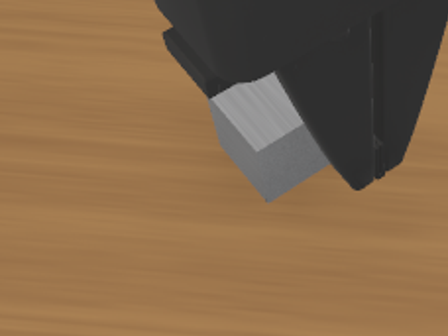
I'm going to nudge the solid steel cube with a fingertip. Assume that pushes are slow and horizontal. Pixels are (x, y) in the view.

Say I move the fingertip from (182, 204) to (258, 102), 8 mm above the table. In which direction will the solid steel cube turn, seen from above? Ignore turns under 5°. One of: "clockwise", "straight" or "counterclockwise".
clockwise

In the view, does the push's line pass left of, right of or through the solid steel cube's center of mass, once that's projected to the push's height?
Left of it
